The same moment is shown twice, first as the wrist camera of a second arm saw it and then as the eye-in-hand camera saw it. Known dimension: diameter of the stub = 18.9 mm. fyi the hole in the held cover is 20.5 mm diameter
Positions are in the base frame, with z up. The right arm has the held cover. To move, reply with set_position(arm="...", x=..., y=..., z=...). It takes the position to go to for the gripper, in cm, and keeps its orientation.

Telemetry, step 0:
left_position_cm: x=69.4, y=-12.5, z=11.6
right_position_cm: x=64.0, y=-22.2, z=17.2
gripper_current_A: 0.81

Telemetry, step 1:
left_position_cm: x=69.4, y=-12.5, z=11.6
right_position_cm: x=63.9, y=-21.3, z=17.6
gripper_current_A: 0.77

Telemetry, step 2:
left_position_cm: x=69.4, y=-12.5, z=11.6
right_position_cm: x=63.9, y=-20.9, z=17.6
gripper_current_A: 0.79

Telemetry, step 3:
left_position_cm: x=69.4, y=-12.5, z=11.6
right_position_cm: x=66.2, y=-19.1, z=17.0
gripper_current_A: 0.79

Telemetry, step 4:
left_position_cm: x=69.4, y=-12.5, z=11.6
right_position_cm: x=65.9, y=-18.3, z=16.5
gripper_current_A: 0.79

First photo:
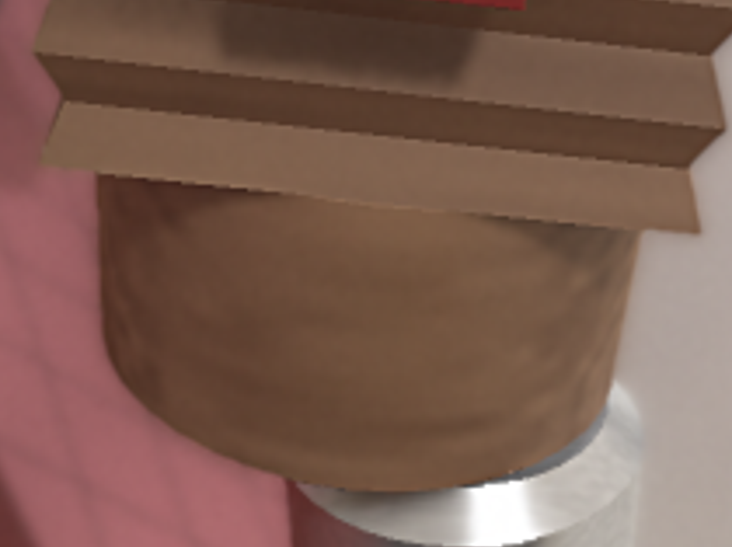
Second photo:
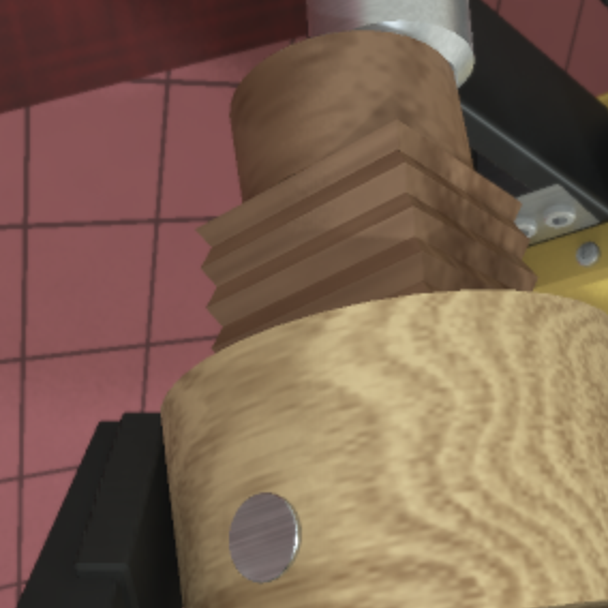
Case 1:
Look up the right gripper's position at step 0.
x=64.0, y=-22.2, z=17.2
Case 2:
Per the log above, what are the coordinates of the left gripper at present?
x=69.4, y=-12.5, z=11.6
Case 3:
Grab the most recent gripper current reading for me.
0.79 A
